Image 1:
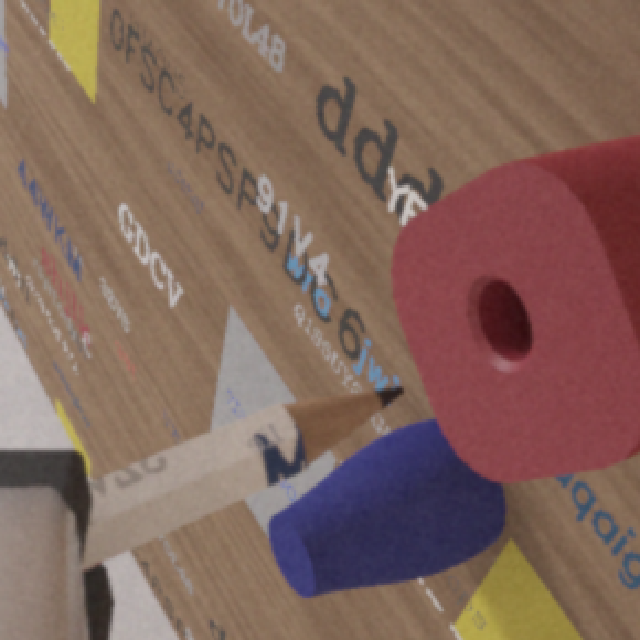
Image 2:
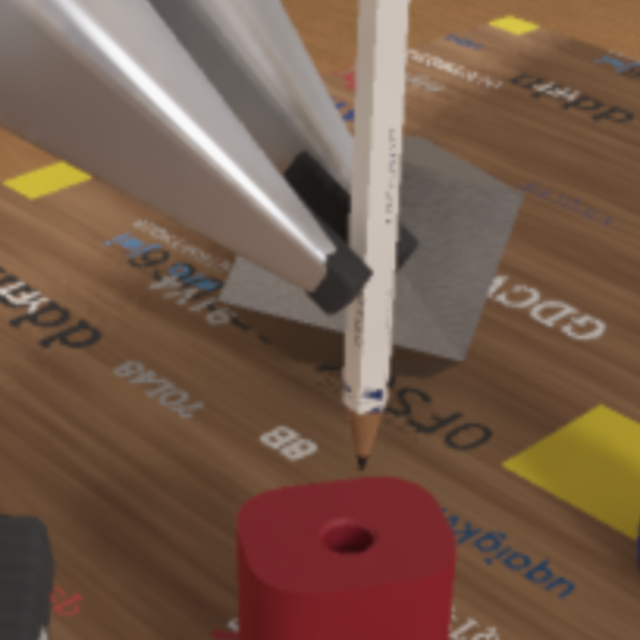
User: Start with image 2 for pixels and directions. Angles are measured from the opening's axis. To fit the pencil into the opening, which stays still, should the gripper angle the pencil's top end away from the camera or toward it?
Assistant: Angle the top end 2.4 degrees toward the camera.

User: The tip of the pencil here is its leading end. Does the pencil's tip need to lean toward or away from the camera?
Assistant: It needs to lean away from the camera.

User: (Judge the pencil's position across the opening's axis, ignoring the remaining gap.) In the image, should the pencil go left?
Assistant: Yes

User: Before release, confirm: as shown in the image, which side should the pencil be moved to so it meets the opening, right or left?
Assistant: Left

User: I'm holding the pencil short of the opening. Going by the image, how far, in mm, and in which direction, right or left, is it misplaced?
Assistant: 1.8 mm, right

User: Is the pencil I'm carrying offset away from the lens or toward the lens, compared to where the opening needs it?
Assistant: It's offset away from the lens.

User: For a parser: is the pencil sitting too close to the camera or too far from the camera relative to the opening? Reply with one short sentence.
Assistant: It is too far from the camera.

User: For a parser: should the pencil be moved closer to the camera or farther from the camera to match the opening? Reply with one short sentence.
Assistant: It should be moved closer to the camera.
